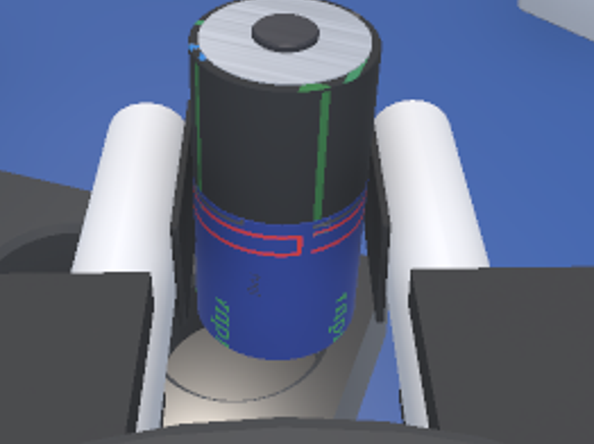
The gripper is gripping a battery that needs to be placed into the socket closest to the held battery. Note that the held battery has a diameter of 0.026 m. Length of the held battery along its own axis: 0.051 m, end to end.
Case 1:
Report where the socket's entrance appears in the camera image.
[238, 327]
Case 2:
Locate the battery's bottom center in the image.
[275, 300]
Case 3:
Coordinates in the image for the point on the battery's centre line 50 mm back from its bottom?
[285, 36]
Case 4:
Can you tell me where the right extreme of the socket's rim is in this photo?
[322, 323]
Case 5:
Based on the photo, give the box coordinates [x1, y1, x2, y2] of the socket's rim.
[154, 268, 321, 394]
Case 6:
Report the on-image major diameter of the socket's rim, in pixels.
168 px
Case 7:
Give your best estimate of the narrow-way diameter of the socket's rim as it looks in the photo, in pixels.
125 px
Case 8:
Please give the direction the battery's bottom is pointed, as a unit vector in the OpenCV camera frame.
[-0.03, 0.81, 0.58]
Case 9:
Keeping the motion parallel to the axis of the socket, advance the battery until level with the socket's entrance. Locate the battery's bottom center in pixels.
[276, 330]
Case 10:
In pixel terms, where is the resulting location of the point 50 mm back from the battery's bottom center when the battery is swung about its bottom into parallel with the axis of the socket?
[271, 37]
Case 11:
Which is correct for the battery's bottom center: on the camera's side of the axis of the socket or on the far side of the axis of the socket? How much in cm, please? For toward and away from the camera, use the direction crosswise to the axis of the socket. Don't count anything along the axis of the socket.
Camera's side, 0.1 cm
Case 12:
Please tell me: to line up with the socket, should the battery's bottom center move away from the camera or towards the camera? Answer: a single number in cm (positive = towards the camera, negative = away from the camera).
-0.1
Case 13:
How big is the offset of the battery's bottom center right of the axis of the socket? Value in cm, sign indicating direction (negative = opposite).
0.6
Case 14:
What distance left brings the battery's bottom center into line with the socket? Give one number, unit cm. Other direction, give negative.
0.6
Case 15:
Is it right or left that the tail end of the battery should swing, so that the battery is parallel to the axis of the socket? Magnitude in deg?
Left, 2°
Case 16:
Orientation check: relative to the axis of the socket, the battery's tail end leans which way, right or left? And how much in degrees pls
Right, 2°
